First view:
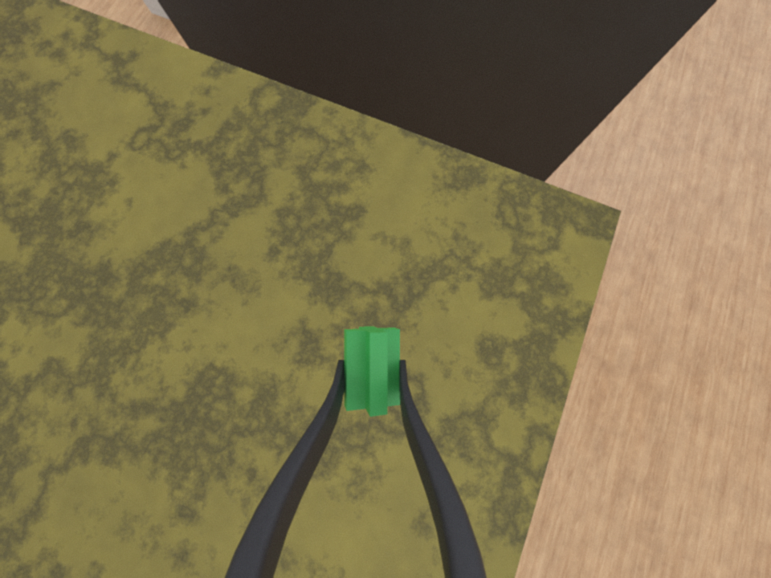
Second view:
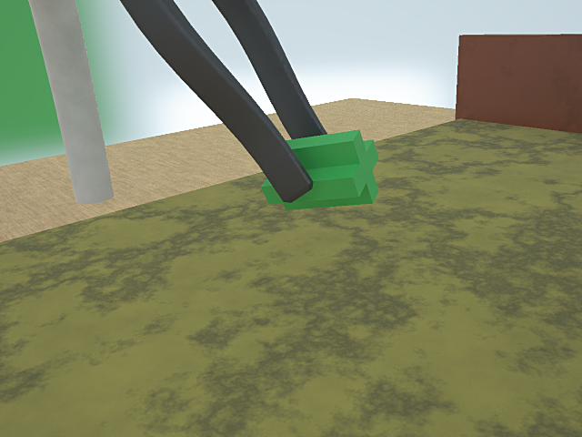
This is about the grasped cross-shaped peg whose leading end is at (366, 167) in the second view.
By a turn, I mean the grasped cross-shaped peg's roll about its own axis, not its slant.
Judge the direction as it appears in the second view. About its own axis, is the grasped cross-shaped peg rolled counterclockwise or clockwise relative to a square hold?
Counterclockwise
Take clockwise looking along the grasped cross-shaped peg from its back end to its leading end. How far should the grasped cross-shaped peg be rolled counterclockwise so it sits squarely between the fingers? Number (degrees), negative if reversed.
16
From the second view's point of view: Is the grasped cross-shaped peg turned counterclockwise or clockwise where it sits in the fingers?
Counterclockwise
